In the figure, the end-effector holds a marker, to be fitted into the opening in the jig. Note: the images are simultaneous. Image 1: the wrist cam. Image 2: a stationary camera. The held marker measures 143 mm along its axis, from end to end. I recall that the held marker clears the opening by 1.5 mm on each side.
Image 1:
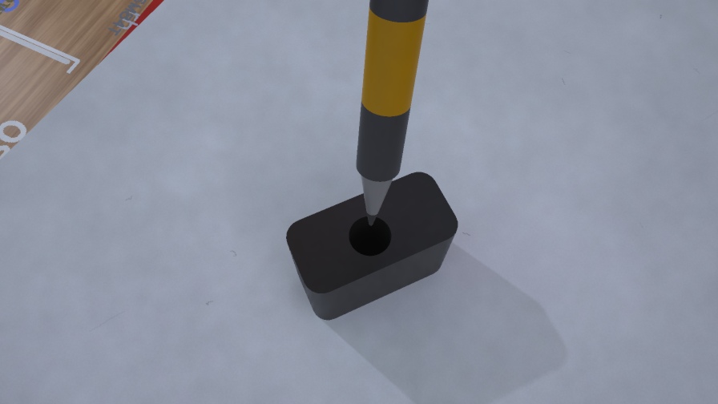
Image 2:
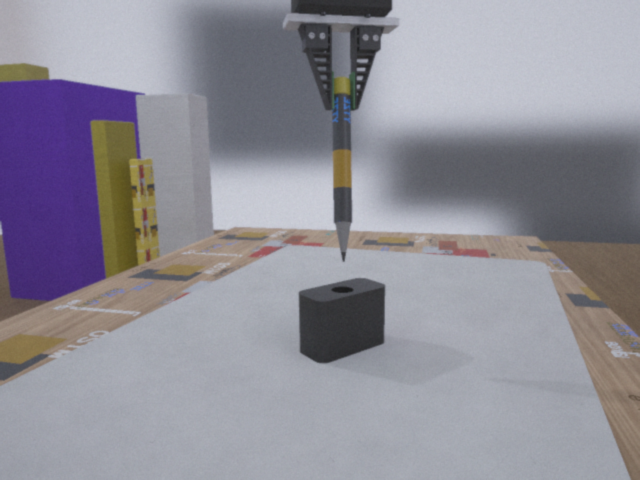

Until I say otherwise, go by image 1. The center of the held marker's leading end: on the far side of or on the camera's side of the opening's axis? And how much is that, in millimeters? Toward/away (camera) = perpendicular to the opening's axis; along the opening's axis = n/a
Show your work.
Image 1: lower end at (370, 224), opening at (370, 235)
Image 2: lower end at (343, 262), opening at (342, 289)
Let g be the gap along the axis, d the offset away from image 1's camera, and s the offset to the right in image 1
s ≈ 0.0 mm
In image 1 it looks 4.3 mm out along the axis: 0.36 g + 0.93 d = 4.3
In image 2 it looks 20.7 mm out along the axis: 0.96 g + 0.29 d + 0.06 s = 20.7
Solving: g = 22.8 mm, d = -4.2 mm
So: 4.2 mm to the camera's side
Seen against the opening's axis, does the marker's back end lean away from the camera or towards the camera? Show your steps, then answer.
Lower end at (370, 224)
50 mm back along its center line: (384, 117)
If it were straight, that would be at (374, 156)
The difference has a component of 44.5 px away from the camera
At about 2.96 px/mm, that's 44.5 / 2.96 = 15.0 mm
Its back end leans asin(15.0 / 50) = 17° that way, so its lower end points towards the camera
So: away
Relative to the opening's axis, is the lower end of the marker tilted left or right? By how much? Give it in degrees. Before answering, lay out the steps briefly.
Lower end at (370, 224)
50 mm back along its center line: (384, 117)
If it were straight, that would be at (374, 156)
The difference has a component of 8.0 px right
At about 3.45 px/mm, that's 8.0 / 3.45 = 2.3 mm
Its back end leans asin(2.3 / 50) = 3° that way, so its lower end points left
So: 3° left
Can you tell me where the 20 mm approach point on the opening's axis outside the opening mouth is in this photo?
(371, 216)
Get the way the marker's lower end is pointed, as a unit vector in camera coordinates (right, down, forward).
[-0.06, 0.67, 0.74]
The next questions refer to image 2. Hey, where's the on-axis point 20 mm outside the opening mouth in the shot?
(342, 264)
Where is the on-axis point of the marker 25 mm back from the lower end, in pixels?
(343, 229)
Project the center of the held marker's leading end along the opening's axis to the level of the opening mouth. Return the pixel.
(343, 291)
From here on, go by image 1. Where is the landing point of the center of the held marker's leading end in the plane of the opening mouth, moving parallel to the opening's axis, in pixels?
(369, 245)
